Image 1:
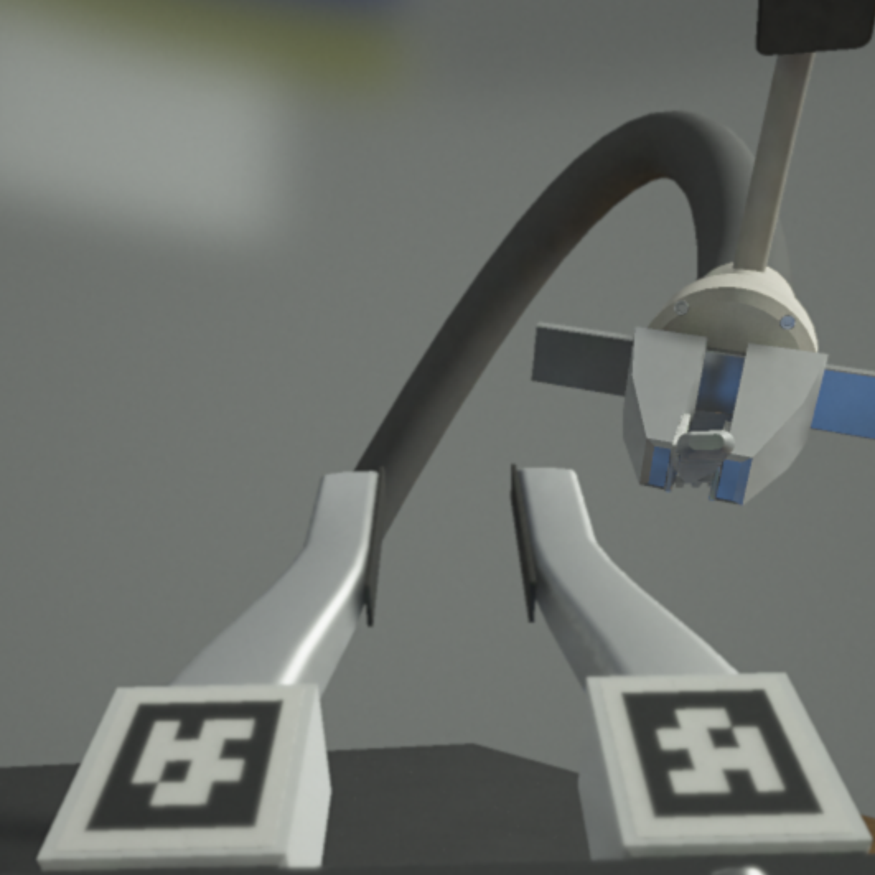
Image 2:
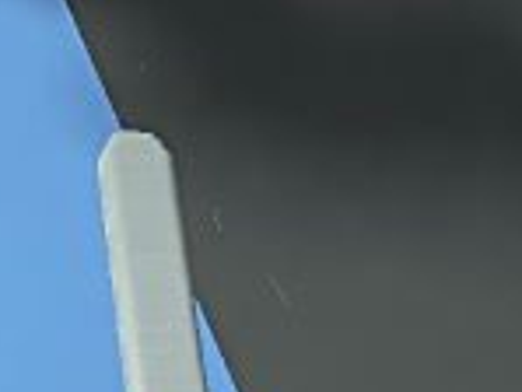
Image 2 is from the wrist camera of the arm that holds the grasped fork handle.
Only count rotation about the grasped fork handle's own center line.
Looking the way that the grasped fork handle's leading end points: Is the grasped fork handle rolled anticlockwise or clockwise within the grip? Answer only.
clockwise
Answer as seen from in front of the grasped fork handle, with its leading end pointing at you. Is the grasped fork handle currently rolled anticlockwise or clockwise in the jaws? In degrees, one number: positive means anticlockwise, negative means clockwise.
14
